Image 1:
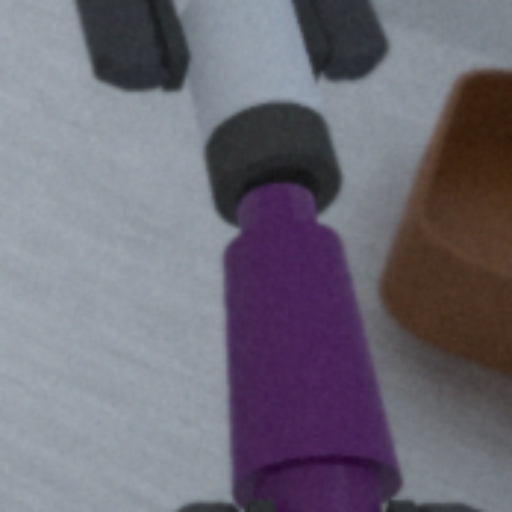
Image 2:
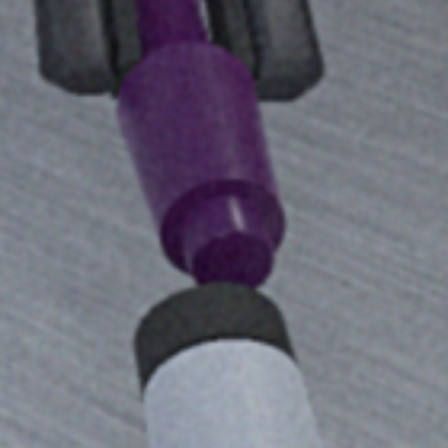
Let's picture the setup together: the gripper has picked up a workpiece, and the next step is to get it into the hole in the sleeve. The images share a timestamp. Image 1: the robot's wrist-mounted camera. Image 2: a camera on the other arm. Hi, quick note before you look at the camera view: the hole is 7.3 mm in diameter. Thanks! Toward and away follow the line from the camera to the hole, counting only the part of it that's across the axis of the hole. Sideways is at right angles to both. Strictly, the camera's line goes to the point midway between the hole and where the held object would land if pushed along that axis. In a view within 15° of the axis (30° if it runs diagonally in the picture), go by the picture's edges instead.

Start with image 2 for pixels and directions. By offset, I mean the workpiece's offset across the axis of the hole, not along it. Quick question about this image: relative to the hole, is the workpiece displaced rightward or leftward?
It's displaced rightward.
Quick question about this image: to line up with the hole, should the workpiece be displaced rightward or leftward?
It should be displaced leftward.
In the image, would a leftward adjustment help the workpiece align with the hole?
Yes
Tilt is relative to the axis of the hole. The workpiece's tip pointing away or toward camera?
toward
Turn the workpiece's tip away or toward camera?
away
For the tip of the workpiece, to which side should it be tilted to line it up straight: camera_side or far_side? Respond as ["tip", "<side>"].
["tip", "far_side"]
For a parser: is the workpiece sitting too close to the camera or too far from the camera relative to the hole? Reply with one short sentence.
It is too close to the camera.
